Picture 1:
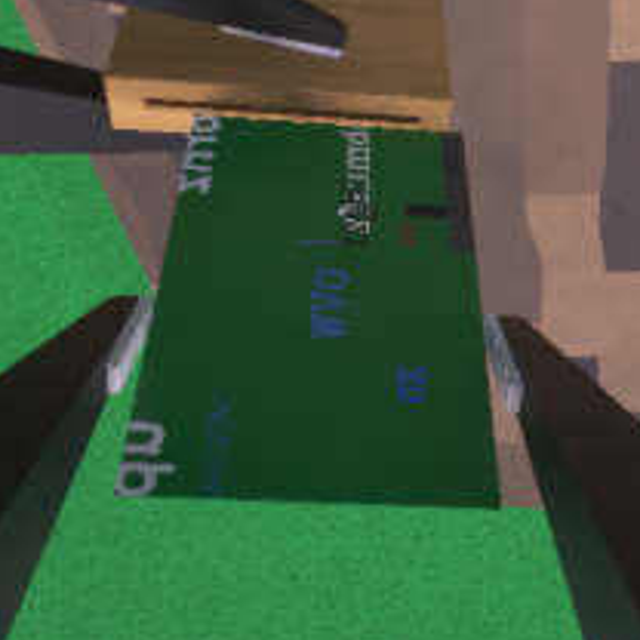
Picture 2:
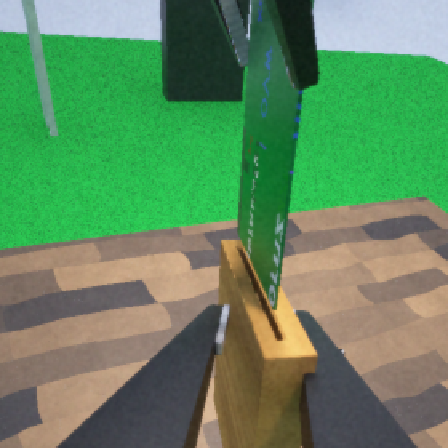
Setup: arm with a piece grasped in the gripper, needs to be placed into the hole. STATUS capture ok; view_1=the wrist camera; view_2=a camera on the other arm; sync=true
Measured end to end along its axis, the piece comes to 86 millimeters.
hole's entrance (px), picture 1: (282, 113)
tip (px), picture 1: (330, 124)
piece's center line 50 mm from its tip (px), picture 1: (320, 310)
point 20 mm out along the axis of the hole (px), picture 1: (275, 178)
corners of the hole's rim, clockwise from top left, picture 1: (146, 99), (415, 118), (414, 125), (147, 107)
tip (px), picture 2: (253, 265)
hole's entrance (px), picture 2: (257, 285)
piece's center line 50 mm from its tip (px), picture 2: (269, 77)
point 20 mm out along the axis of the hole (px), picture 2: (263, 216)
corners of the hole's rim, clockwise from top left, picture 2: (237, 247), (243, 247), (284, 337), (276, 337)
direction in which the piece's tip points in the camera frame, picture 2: [-0.12, 0.85, 0.51]
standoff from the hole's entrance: 2 mm
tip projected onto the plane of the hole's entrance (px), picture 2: (253, 270)
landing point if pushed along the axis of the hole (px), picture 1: (330, 119)
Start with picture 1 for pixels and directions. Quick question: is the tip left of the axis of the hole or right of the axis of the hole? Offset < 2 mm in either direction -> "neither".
right
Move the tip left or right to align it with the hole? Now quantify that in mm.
left, 10 mm
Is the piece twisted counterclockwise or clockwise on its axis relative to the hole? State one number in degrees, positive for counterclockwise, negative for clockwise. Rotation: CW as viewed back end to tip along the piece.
0
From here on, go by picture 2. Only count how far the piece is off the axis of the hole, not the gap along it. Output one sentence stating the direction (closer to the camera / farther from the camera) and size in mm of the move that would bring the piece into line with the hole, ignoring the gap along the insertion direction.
Move it 10 mm closer to the camera.
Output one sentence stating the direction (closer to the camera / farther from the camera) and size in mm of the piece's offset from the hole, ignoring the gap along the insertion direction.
The piece is 10 mm farther from the camera.
